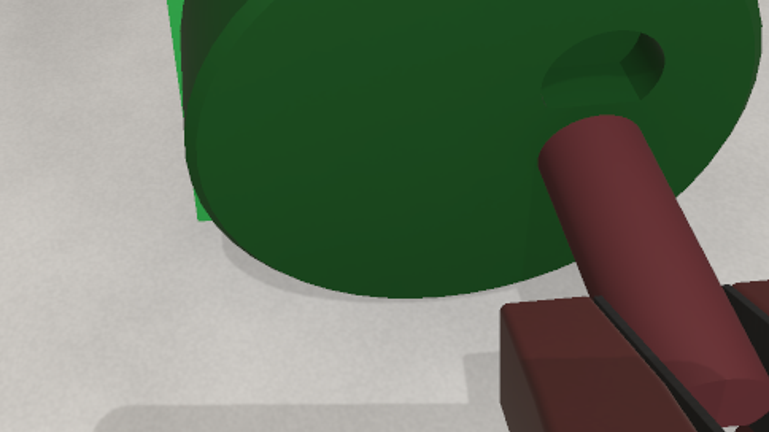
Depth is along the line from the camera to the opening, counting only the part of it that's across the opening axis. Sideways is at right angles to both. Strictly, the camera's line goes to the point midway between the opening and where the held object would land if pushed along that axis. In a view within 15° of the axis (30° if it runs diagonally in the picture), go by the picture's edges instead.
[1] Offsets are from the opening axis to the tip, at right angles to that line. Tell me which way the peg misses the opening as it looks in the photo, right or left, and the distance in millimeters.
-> Left, 5 millimeters
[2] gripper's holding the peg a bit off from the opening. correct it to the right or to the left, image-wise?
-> to the right
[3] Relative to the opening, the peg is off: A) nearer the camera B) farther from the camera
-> B
